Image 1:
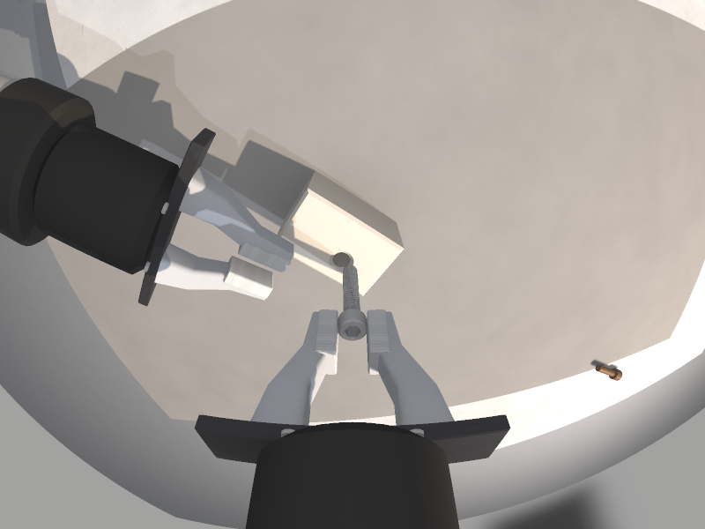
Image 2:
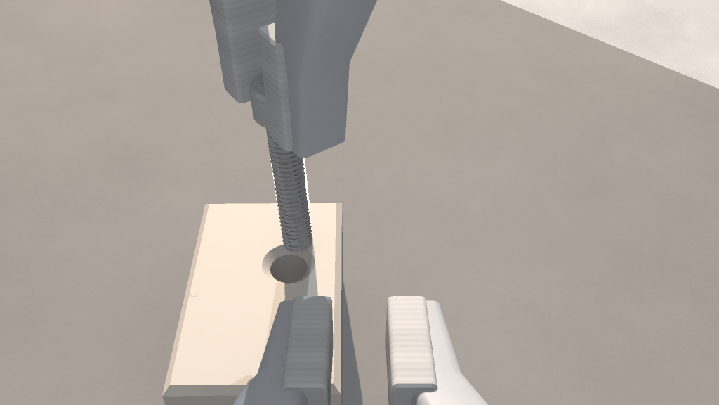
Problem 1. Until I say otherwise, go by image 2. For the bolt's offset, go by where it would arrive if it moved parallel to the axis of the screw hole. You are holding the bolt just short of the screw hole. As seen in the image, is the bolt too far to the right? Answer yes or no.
Yes

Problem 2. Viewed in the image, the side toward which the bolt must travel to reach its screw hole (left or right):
Left

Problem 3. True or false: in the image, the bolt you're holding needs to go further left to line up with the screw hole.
True

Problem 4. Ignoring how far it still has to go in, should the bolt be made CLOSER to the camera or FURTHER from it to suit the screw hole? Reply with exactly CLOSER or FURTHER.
CLOSER

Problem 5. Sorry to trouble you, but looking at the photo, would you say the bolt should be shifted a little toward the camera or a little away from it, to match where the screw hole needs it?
toward
